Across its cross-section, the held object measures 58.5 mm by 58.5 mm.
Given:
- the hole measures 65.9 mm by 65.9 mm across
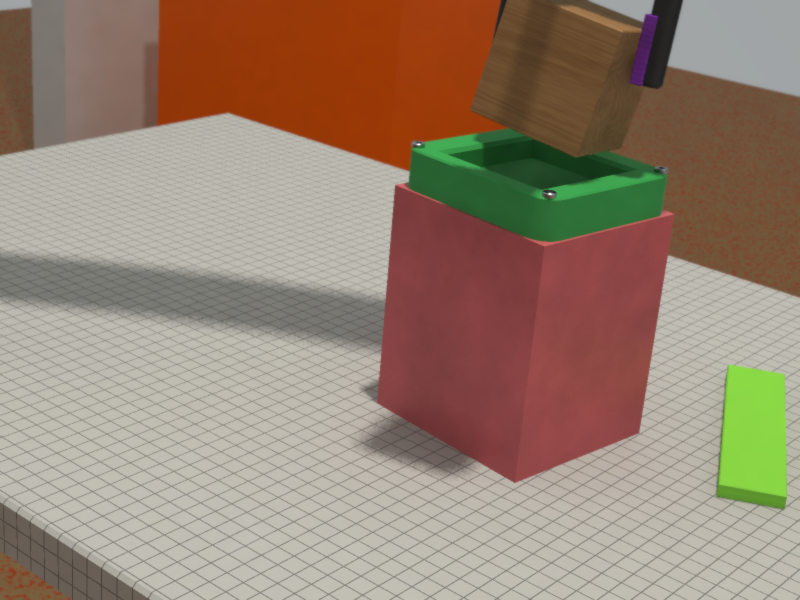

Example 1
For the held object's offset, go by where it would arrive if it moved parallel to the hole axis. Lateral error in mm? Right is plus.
2 mm

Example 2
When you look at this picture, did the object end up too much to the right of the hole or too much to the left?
right

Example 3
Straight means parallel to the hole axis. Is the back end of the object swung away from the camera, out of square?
Yes

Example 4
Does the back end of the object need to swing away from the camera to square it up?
No

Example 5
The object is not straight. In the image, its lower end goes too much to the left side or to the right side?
left

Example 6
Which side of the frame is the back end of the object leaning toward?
Right
